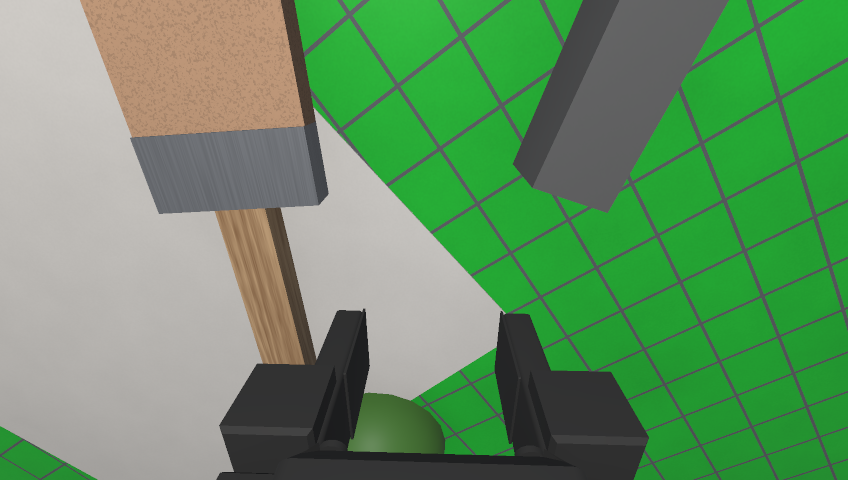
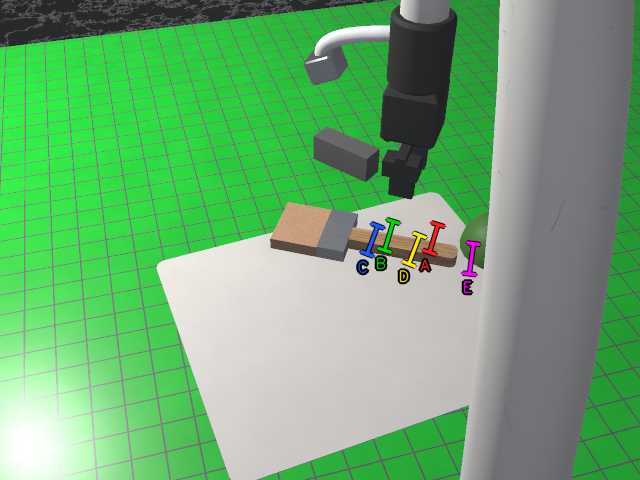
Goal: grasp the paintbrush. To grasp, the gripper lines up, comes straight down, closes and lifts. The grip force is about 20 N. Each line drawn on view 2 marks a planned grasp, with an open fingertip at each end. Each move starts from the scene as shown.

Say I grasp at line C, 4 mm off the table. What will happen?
It's held firmly, and lifts cleanly.

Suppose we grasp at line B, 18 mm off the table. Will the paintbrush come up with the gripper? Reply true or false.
false

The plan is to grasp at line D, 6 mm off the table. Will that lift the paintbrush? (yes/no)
yes
